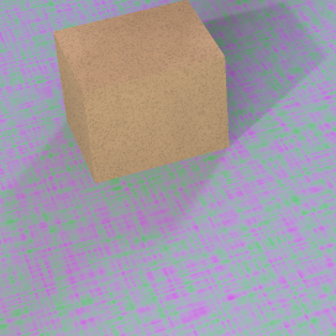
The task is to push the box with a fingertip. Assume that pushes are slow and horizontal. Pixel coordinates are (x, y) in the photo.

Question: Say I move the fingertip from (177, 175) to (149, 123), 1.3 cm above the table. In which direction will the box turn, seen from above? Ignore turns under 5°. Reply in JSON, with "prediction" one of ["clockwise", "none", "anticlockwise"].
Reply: {"prediction": "none"}
